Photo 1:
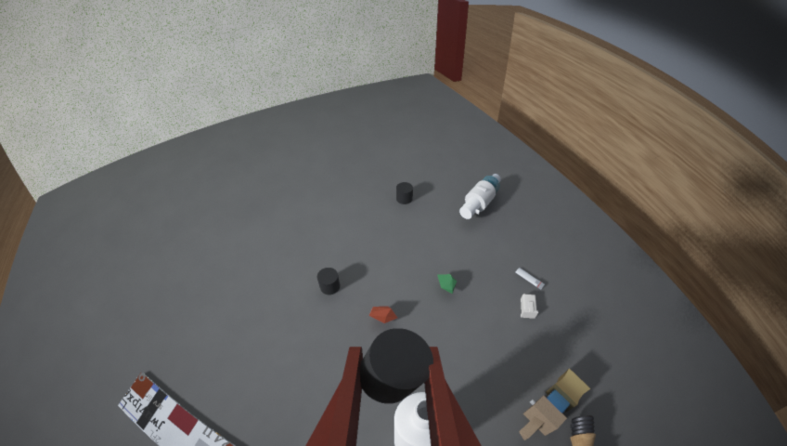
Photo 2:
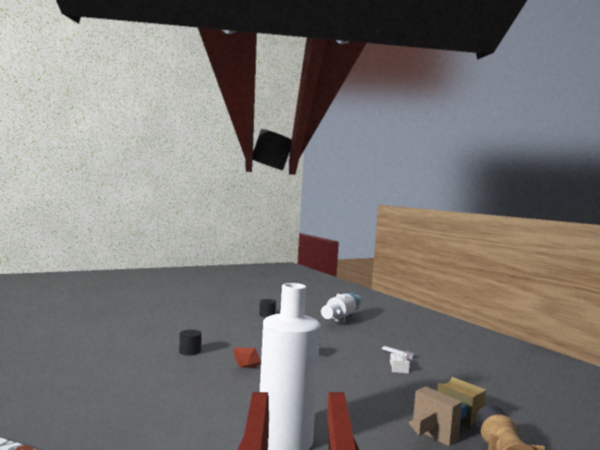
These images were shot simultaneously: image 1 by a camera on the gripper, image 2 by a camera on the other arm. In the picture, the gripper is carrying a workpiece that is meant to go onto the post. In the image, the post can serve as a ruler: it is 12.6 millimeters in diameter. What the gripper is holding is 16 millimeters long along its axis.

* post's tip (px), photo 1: (427, 409)
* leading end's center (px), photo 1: (386, 376)
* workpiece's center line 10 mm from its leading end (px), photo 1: (396, 365)
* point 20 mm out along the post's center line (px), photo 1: (432, 398)
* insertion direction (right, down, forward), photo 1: [0.00, 0.70, 0.72]
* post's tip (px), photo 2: (294, 285)
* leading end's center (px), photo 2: (266, 164)
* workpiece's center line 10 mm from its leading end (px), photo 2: (273, 145)
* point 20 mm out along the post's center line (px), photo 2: (296, 248)
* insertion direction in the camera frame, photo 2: [-0.06, 0.99, 0.09]
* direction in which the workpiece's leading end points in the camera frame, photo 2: [-0.33, 0.94, 0.07]
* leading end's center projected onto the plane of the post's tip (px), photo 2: (260, 286)
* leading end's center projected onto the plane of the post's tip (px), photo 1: (388, 420)
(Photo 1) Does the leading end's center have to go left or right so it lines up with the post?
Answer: right
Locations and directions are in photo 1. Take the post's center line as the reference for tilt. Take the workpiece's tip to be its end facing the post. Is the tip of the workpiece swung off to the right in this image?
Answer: No.
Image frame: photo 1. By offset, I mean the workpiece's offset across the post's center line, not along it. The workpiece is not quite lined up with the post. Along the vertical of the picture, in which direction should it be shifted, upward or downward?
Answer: Upward
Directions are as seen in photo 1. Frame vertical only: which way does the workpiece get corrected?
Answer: Toward the top
